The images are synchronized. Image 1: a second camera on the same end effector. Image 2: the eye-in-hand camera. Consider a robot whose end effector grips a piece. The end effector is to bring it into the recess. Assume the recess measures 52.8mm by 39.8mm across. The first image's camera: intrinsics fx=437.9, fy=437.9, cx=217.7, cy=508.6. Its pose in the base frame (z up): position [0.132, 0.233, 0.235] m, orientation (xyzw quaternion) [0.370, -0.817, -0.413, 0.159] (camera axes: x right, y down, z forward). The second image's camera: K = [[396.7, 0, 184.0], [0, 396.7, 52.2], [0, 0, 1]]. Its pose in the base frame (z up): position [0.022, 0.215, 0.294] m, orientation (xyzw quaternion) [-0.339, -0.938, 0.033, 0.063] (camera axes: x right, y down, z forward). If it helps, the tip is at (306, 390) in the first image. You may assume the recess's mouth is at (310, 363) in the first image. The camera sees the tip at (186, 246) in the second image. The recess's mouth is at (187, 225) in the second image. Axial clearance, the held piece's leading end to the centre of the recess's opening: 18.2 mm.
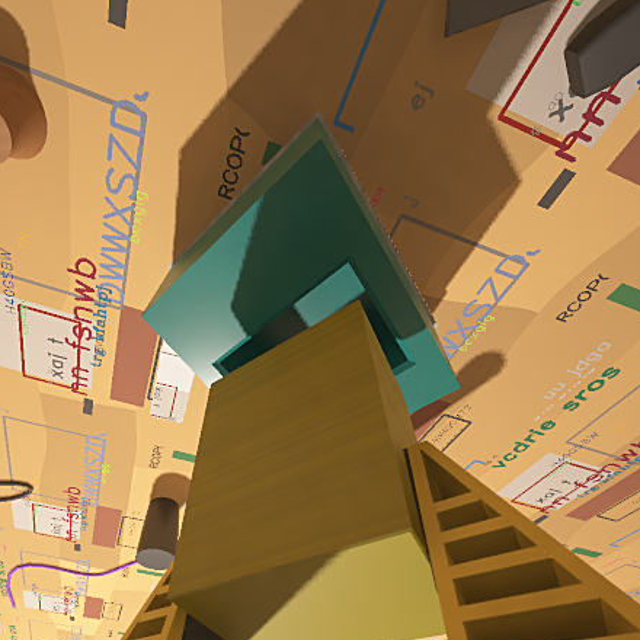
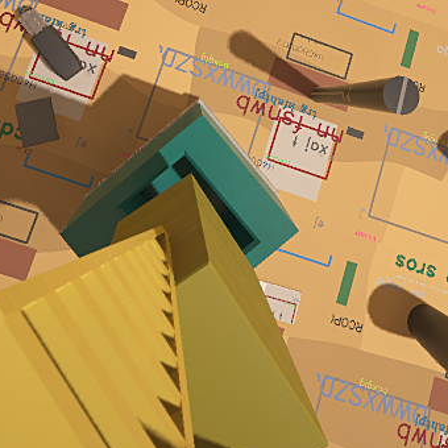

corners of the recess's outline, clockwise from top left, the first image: (218, 364), (348, 264), (409, 362), (282, 436)
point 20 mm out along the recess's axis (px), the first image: (310, 394)
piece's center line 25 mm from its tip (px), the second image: (189, 276)
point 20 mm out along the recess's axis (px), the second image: (187, 245)
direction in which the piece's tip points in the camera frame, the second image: [-0.04, 0.05, 1.00]
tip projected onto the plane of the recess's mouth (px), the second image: (187, 228)
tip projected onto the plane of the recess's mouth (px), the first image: (306, 362)
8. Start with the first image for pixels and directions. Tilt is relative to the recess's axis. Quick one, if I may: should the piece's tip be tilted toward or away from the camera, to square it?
Away
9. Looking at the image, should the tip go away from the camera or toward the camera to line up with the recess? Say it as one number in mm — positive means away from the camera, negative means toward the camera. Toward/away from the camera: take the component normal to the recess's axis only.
0
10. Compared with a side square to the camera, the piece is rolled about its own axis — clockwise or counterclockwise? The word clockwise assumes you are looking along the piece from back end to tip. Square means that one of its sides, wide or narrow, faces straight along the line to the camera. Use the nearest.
counterclockwise
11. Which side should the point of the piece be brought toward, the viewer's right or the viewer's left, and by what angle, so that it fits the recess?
The viewer's right, 2°
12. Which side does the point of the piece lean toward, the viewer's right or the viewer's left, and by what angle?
The viewer's left, 2°
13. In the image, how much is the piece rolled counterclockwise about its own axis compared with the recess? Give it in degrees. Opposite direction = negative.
-7
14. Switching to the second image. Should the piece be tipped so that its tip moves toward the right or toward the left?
Its tip should move toward the right.
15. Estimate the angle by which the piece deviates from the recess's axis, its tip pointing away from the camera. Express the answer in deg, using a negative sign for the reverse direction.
+2
